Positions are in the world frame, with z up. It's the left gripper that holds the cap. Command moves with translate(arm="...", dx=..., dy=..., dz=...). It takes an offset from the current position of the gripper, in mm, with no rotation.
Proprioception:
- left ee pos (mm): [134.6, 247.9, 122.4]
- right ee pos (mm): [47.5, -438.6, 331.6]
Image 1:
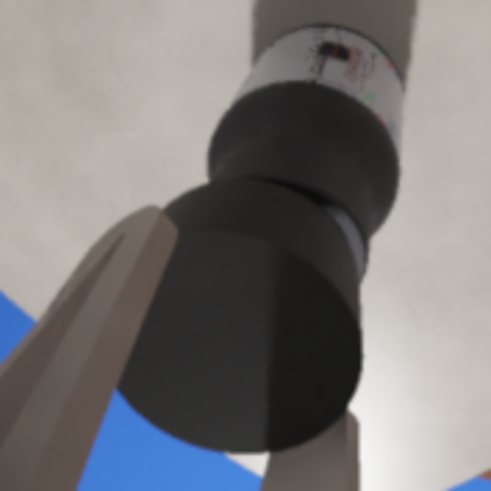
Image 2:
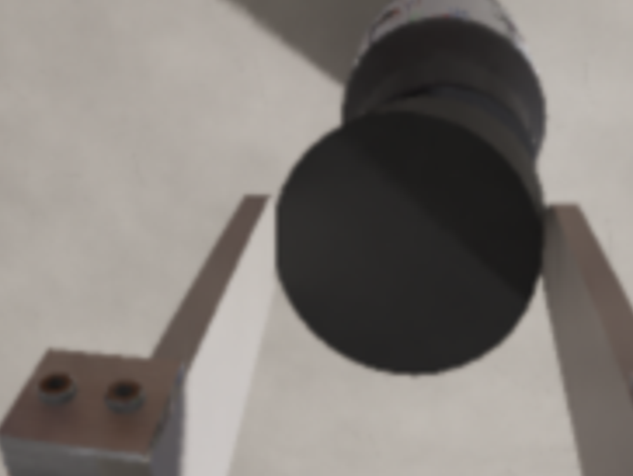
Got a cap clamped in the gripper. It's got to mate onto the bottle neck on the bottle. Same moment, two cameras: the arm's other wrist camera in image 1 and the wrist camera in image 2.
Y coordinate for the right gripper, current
-438.6
